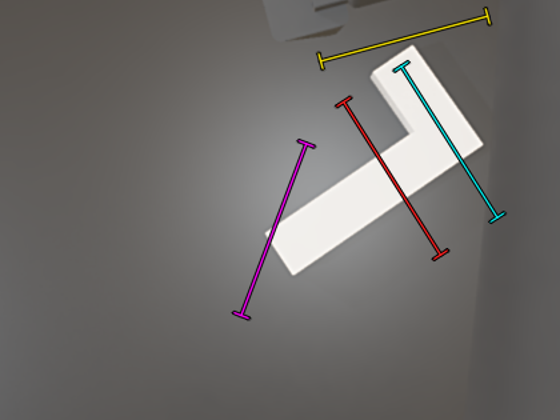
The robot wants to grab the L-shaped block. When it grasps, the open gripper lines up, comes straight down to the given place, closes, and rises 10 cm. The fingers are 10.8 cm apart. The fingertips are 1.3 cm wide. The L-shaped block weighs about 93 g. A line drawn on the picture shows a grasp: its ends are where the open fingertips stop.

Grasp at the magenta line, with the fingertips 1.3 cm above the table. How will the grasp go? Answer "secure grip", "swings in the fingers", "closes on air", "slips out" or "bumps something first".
slips out
